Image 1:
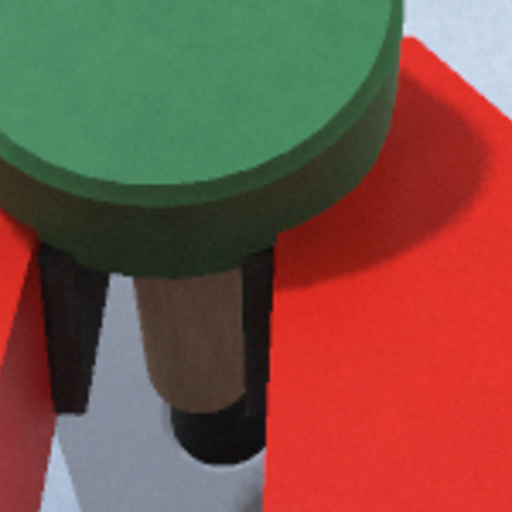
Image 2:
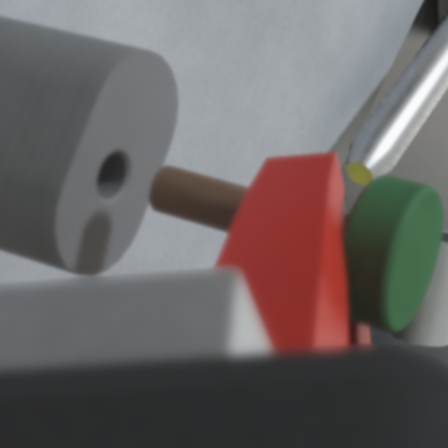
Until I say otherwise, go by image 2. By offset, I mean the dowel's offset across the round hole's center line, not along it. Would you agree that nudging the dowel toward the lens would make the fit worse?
Yes
